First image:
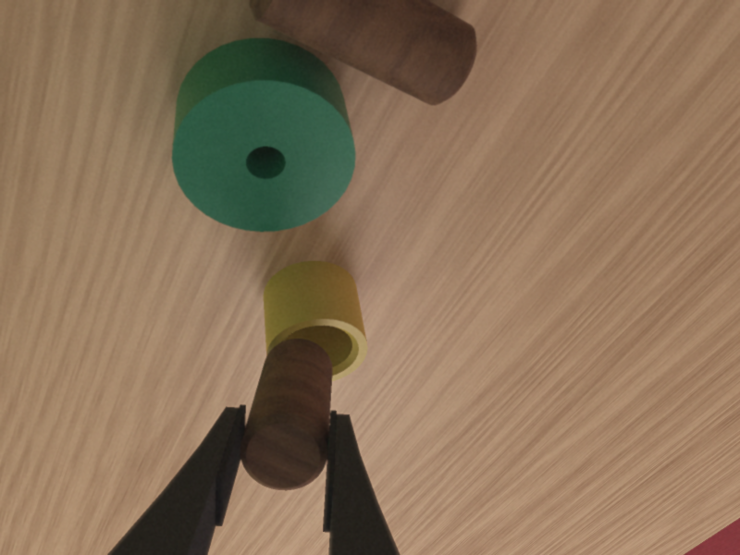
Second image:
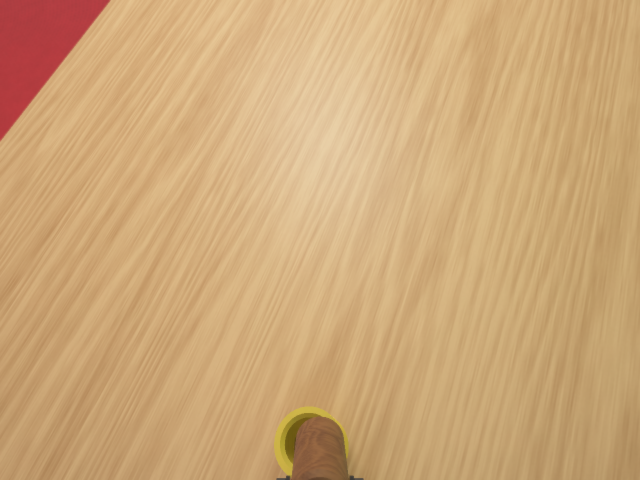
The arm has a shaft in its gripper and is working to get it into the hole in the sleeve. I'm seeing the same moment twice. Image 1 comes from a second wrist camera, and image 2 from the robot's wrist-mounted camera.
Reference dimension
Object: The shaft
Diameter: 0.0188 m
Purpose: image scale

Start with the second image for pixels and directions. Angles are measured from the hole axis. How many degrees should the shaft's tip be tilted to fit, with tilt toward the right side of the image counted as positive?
8.3°
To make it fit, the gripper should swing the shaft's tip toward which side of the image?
Right
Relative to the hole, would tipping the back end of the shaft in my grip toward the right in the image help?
No
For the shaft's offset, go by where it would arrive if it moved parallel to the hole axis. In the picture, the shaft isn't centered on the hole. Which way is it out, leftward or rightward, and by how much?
Rightward, 5.6 mm
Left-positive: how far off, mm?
-5.6 mm
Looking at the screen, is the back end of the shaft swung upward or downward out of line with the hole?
downward
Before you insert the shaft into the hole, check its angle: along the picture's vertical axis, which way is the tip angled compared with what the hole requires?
Up
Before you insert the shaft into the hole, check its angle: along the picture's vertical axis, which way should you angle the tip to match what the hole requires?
Down
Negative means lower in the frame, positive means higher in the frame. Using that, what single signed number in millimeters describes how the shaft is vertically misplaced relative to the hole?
+1.2 mm
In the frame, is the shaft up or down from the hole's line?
It's up from the line in the frame.
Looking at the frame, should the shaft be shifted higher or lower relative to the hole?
Lower
